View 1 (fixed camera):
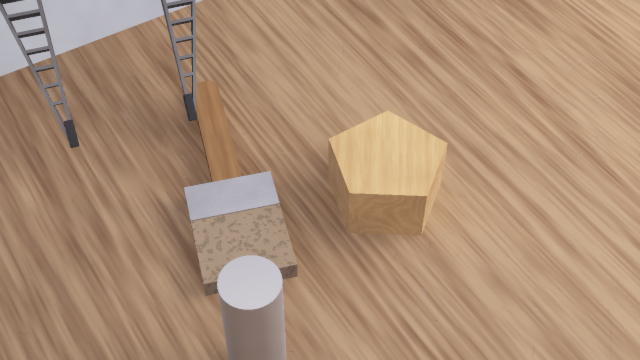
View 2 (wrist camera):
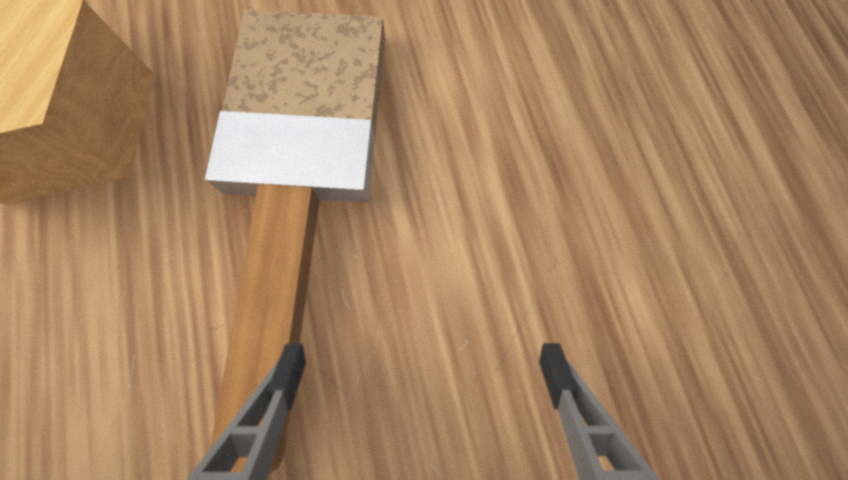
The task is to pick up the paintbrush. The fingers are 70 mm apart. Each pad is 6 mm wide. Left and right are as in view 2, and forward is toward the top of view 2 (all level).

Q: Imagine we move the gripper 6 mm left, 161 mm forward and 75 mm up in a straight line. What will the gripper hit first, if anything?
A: Nothing
